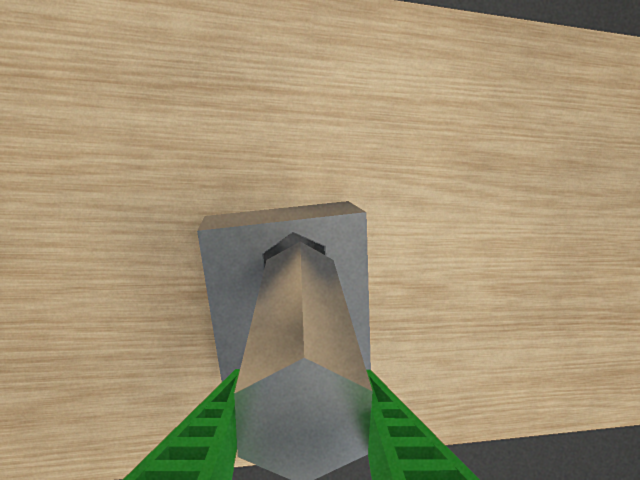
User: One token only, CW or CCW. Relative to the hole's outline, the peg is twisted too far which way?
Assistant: CW
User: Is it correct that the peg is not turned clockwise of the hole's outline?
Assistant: No
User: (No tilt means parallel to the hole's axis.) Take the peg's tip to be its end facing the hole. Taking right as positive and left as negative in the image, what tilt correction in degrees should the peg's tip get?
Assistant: -8°
